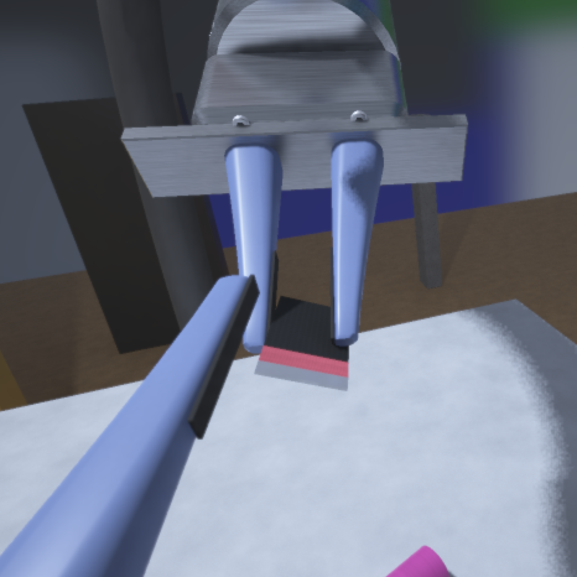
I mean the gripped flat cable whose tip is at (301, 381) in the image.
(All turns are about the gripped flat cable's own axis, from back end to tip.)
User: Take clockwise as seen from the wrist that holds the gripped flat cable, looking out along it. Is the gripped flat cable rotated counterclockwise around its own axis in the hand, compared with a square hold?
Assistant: yes
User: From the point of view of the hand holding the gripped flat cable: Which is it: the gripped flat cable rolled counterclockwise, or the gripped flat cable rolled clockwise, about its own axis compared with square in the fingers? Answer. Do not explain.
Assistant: counterclockwise
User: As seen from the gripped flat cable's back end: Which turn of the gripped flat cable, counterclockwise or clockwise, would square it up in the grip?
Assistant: clockwise
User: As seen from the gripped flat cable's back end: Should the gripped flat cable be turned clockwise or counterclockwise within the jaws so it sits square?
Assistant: clockwise
